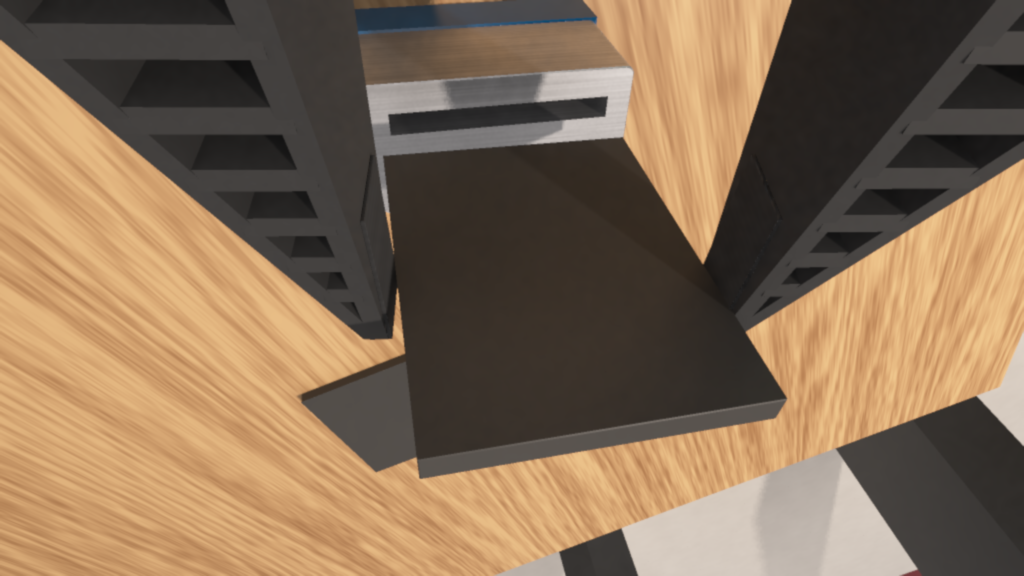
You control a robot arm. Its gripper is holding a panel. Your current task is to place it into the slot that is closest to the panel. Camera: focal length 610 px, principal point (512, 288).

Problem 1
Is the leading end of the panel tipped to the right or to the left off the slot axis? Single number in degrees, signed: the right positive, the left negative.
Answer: 1
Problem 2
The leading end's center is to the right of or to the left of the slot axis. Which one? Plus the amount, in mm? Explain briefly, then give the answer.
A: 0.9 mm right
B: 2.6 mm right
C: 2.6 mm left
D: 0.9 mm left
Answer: Leading end at (506, 155), slot at (501, 115)
Gap along the axis ≈ 20.5 mm
Pushed straight in, it lands at (491, 116)
Its miss has a component of 9.6 px to the left
Scale that way ≈ 3.71 px/mm
Offset = 9.6 / 3.71 = 2.6 mm
=> C
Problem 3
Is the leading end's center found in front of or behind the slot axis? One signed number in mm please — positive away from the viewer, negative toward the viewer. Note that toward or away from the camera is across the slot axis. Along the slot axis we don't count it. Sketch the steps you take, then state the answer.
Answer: Leading end at (506, 155), slot at (501, 115)
Gap along the axis ≈ 20.5 mm
Pushed straight in, it lands at (491, 116)
Its miss has a component of 3.5 px toward the viewer
Scale that way ≈ 3.34 px/mm
Offset = 3.5 / 3.34 = 1.0 mm
=> -1.0
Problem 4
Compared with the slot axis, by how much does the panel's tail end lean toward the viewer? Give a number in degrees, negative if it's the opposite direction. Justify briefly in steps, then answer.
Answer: Leading end at (506, 155)
50 mm back along its center line: (559, 299)
If it were straight, that would be at (560, 293)
The difference has a component of 5.4 px away from the viewer
At about 3.62 px/mm, that's 5.4 / 3.62 = 1.5 mm
Its tail end leans asin(1.5 / 50) = 2° that way, so its leading end points toward the viewer
=> -2
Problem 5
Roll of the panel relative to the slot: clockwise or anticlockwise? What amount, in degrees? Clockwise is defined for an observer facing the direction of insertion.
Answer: clockwise, 1°
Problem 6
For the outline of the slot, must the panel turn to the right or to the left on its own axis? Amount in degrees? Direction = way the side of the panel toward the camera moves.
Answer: left, 1°
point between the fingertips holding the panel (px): (552, 305)
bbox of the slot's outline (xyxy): [387, 96, 608, 135]
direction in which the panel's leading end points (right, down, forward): [-0.21, -0.70, 0.69]
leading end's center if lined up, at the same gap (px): (517, 154)
